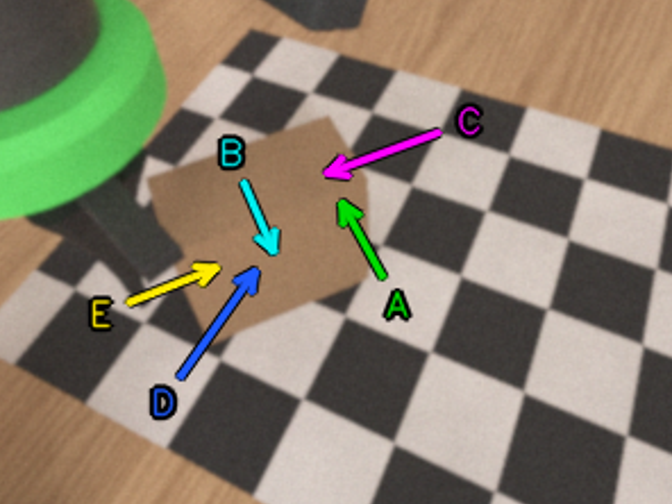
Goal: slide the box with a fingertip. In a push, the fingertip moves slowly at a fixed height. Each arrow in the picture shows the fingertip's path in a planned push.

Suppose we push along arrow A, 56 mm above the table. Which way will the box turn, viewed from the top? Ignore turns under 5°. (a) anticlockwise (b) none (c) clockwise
a
